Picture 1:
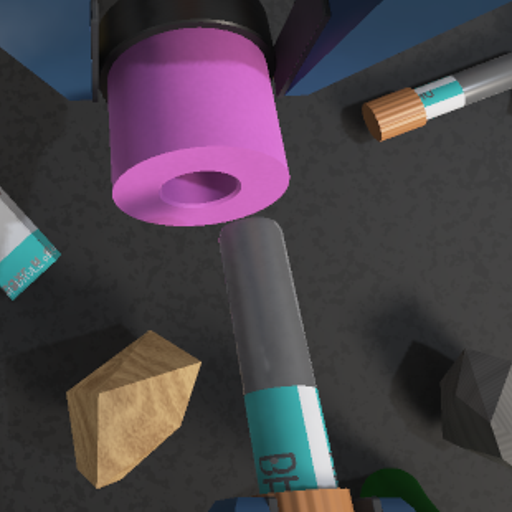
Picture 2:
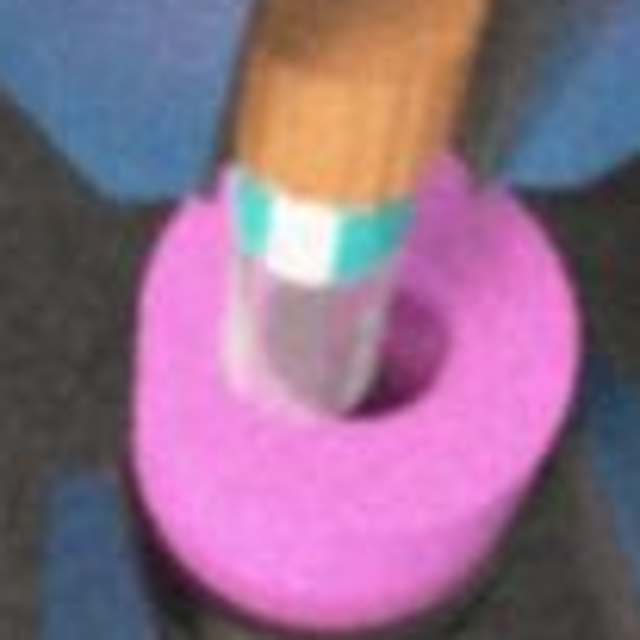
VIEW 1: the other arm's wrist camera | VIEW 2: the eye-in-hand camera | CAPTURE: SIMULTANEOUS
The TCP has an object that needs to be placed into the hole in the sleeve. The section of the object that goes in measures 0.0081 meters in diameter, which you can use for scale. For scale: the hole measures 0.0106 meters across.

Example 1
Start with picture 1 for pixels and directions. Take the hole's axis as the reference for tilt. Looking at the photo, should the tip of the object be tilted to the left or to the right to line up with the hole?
To the right.
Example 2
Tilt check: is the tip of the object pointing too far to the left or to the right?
left
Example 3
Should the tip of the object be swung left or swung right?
It should be swung right.
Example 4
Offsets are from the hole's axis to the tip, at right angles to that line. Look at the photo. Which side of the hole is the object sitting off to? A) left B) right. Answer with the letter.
B
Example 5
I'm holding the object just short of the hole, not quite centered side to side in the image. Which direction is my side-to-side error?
Rightward.
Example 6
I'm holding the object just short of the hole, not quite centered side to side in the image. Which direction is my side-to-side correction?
Leftward.
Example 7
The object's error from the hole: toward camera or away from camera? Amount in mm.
Toward camera, 2 mm.
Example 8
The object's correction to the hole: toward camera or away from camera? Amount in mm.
Away from camera, 2 mm.
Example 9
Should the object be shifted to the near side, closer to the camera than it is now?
No
